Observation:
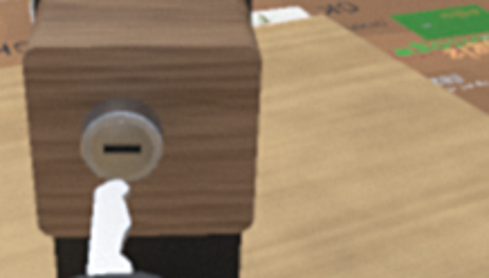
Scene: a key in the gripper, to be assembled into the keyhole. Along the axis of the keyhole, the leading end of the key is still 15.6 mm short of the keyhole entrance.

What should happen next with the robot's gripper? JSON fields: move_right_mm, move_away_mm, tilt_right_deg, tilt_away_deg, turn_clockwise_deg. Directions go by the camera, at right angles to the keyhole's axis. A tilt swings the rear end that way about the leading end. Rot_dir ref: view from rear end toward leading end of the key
{"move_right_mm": 0.7, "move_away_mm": 0.3, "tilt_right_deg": 0, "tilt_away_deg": 0, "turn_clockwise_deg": 2}
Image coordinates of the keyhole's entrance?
(121, 149)
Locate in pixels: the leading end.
(116, 184)
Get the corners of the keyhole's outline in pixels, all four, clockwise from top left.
(102, 145), (140, 144), (140, 153), (103, 153)
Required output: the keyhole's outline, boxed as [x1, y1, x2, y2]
[102, 144, 140, 153]
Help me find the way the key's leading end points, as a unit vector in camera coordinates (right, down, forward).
[-0.08, -0.50, 0.86]
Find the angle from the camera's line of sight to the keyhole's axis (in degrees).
30
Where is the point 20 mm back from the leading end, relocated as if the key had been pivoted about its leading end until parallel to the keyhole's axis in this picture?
(113, 240)
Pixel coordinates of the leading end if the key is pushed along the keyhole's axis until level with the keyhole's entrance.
(118, 147)
